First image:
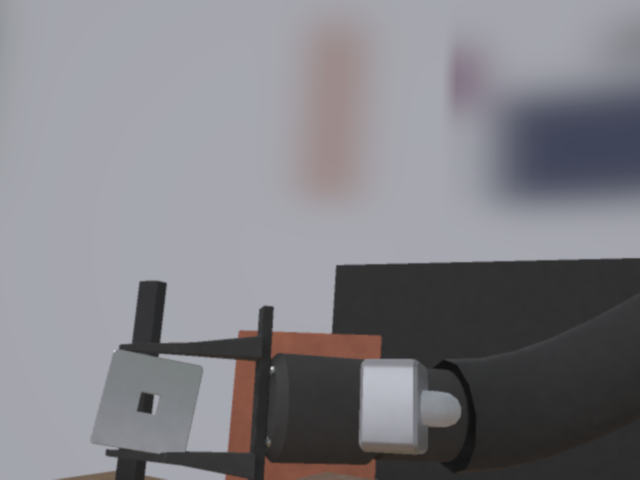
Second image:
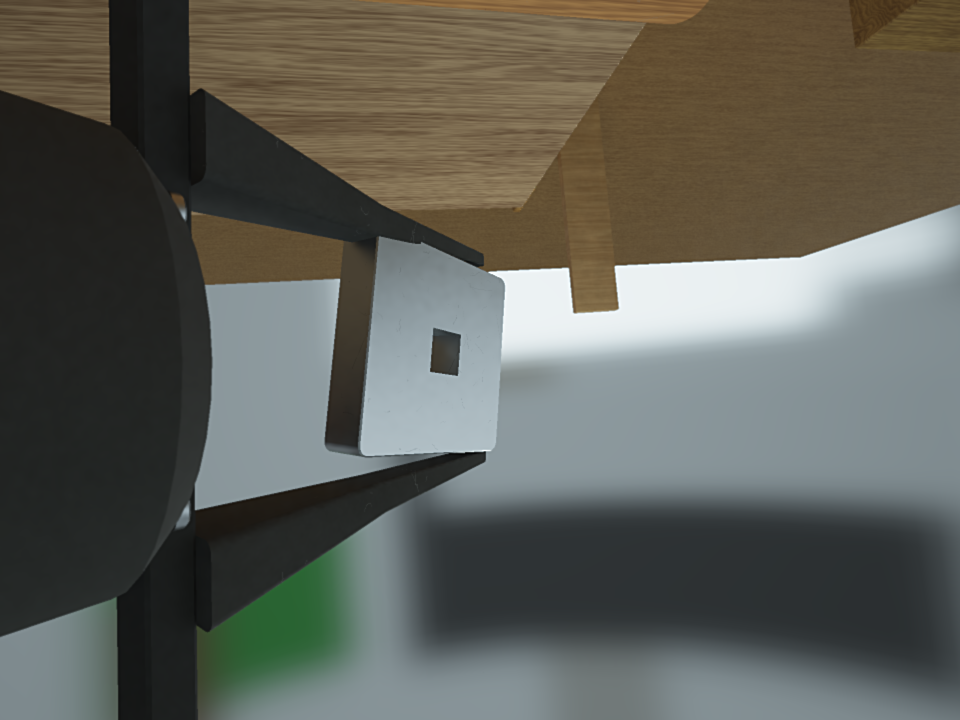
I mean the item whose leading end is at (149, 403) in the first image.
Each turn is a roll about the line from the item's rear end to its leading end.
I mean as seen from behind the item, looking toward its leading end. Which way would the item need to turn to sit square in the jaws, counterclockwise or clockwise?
Clockwise
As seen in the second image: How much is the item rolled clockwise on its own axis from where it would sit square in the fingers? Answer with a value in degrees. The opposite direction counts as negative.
+7
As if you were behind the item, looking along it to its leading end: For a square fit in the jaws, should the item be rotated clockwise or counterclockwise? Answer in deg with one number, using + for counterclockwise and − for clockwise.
-7
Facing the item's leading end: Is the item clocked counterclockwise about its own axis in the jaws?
No
